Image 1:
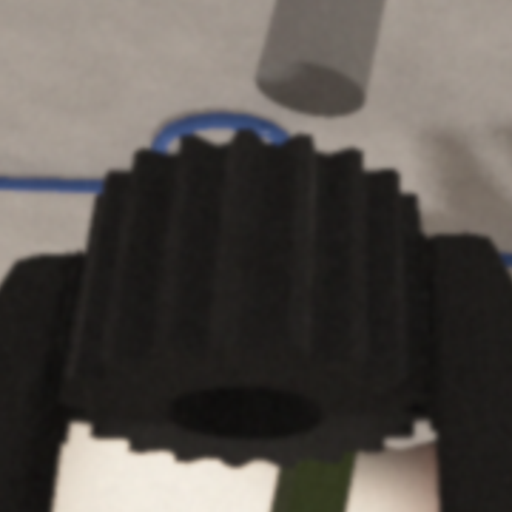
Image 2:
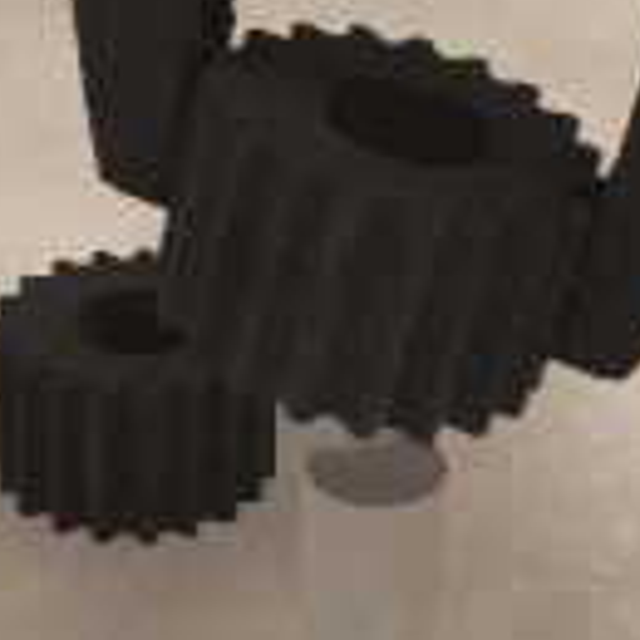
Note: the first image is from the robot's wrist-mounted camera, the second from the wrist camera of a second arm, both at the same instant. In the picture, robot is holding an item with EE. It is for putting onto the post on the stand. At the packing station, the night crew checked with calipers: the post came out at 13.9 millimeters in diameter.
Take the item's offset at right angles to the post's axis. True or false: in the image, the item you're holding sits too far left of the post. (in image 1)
True
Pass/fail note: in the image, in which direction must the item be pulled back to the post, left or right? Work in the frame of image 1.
Right
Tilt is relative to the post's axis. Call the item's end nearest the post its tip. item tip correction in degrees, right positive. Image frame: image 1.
9.2
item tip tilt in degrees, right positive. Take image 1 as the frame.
-9.2
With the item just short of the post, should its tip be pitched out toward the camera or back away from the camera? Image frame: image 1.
Out toward the camera
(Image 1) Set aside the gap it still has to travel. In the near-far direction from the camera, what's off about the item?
It's too far from the camera.
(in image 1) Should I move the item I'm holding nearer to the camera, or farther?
I should move it nearer.
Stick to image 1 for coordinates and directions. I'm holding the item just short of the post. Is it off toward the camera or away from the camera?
It's off away from the camera.
